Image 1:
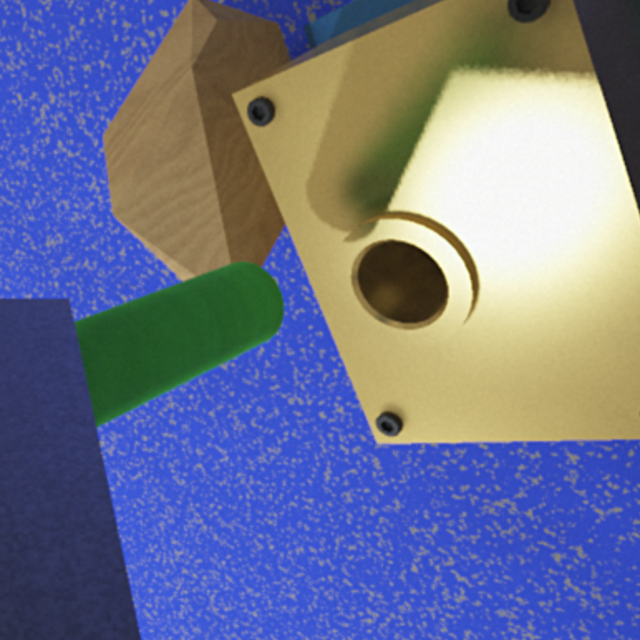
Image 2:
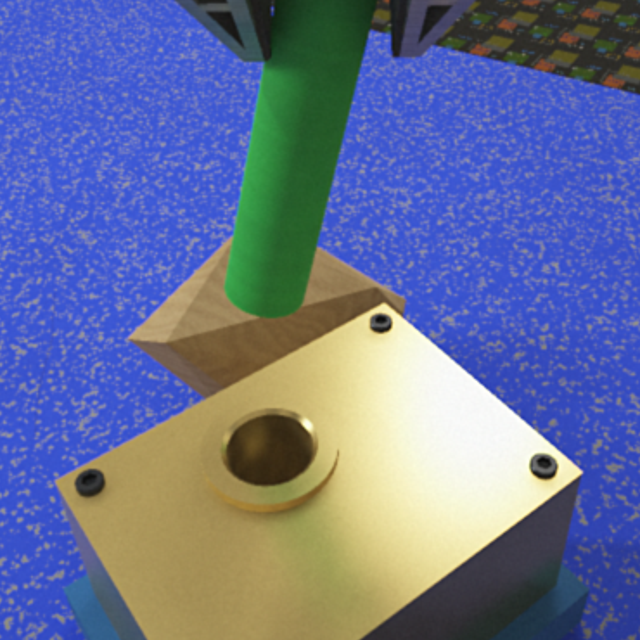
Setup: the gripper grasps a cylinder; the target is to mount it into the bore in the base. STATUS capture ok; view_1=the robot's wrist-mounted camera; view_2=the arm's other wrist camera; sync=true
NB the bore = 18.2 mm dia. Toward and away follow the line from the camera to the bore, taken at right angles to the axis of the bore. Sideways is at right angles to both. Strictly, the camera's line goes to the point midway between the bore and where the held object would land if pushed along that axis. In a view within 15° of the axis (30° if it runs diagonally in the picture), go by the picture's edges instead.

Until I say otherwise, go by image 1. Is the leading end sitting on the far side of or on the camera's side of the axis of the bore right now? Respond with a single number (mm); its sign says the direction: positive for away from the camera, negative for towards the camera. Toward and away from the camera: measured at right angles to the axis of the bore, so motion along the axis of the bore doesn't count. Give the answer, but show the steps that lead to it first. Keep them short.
Image 1: leading end at (245, 303), bore at (398, 285)
Image 2: leading end at (264, 290), bore at (269, 445)
Let g be the gap along the axis, d the offset away from image 1's camera, and s the offset downward in image 1
s ≈ -17.3 mm
In image 1 it looks 21.2 mm out along the axis: 0.59 g + 0.8 d + 0.06 s = 21.2
In image 2 it looks 2.5 mm across the axis (right is positive): -0.82 d - 0.58 s = 2.5
Solving: g = 25.2 mm, d = 9.2 mm
=> 9.2
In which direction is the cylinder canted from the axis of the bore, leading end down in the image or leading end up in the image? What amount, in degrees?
9° down
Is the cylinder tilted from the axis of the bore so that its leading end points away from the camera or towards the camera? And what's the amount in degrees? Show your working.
Leading end at (245, 303)
30 mm back along its center line: (151, 345)
If it were straight, that would be at (152, 381)
The difference has a component of 20.2 px towards the camera
At about 3.68 px/mm, that's 20.2 / 3.68 = 5.5 mm
Its tail end leans asin(5.5 / 30) = 11° that way, so its leading end points away from the camera
=> 11° away
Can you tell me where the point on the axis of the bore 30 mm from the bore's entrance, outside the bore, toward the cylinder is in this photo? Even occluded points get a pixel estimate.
(324, 358)
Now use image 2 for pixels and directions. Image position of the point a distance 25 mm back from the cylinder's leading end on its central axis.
(285, 190)
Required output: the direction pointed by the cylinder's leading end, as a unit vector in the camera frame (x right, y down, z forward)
[-0.21, 0.80, 0.55]
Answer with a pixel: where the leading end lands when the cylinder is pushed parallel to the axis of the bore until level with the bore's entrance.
(273, 374)
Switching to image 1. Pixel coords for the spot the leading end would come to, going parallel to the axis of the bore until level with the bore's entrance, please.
(310, 250)
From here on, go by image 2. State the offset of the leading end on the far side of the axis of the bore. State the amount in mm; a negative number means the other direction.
19.5
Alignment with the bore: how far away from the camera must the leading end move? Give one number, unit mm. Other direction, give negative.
-19.5
